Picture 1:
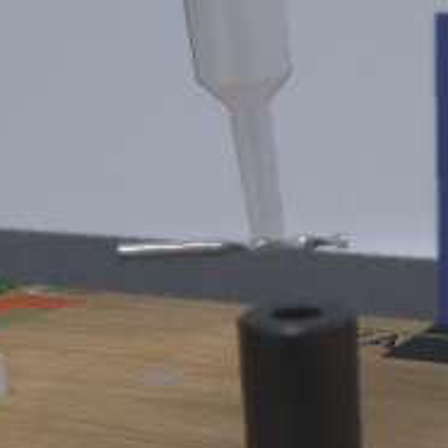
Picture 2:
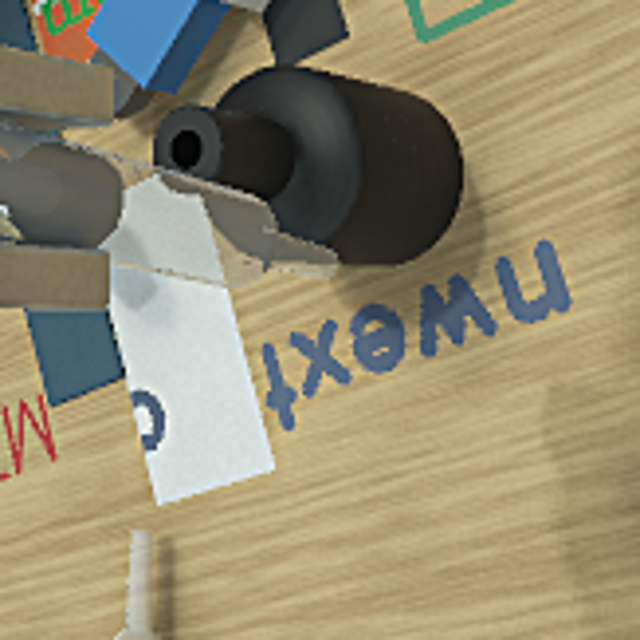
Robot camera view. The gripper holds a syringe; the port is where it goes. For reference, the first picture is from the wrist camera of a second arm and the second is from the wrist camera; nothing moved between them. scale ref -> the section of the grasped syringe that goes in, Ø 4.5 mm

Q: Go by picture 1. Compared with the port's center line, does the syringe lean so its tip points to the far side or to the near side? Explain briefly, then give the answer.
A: If it were straight, the syringe would be seen about 79° from end-on
It's seen about 76° from end-on
Its tail end leans 79 - 76 = 3° to the near side, so its tip points to the far side
Final answer: Far side
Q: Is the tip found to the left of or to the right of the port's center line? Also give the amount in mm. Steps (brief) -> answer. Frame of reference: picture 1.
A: Tip at [270, 248], port at [297, 313]
Gap along the axis ≈ 1.3 mm
Pushed straight in, it lands at [270, 260]
Its miss has a component of 22.7 px left
Scale that way ≈ 9.68 px/mm
Offset = 22.7 / 9.68 = 2.3 mm
Final answer: 2.3 mm left
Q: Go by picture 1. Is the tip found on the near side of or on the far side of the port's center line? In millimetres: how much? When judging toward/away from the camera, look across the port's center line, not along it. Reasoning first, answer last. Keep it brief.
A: Picture 1: tip at [270, 248], port at [297, 313]
Picture 2: tip at [325, 263], port at [186, 149]
Let g be the gap along the axis, d the offset away from picture 1's camera, and s the offset to the right in picture 1
s ≈ -2.3 mm
In picture 1 it looks 7.4 mm out along the axis: 0.97 g + 0.24 d = 7.4
In picture 2 it looks -18.1 mm out along the axis: 0.59 g - 0.7 d + 0.41 s = -18.1
Solving: g = 1.3 mm, d = 25.6 mm
Final answer: 25.6 mm to the far side
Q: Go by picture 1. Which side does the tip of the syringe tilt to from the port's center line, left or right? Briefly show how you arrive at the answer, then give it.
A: Tip at [270, 248]
20 mm back along its center line: [243, 65]
If it were straight, that would be at [258, 63]
The difference has a component of 15.0 px left
At about 9.42 px/mm, that's 15.0 / 9.42 = 1.6 mm
Its tail end leans asin(1.6 / 20) = 5° that way, so its tip points right
Final answer: Right
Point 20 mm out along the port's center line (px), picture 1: [284, 92]
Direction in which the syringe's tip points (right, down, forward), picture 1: [0.10, 0.91, 0.41]
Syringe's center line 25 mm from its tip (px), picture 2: [204, 232]
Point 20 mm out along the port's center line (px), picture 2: [86, 134]
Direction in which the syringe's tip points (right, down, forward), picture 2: [0.63, 0.14, 0.76]
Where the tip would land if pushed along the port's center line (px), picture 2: [331, 264]
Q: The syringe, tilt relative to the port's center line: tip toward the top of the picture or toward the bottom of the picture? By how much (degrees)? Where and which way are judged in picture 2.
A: 6° down
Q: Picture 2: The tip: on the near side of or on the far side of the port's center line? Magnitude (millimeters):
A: 22.7 mm to the near side
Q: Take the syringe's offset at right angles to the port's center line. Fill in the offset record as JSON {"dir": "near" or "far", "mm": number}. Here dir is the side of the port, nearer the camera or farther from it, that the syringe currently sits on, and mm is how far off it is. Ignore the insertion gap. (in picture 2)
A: {"dir": "near", "mm": 22.7}
